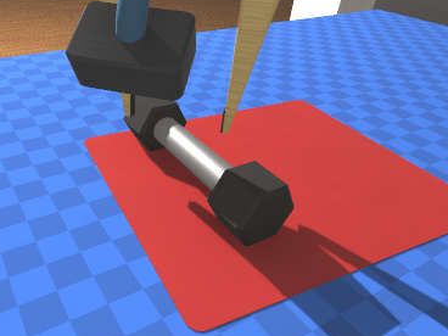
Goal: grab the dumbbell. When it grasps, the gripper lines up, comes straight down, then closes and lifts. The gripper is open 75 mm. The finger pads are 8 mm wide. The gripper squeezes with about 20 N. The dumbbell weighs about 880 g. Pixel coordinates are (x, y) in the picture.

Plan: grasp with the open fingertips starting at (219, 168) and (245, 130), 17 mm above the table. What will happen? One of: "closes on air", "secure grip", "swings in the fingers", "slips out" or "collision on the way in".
collision on the way in
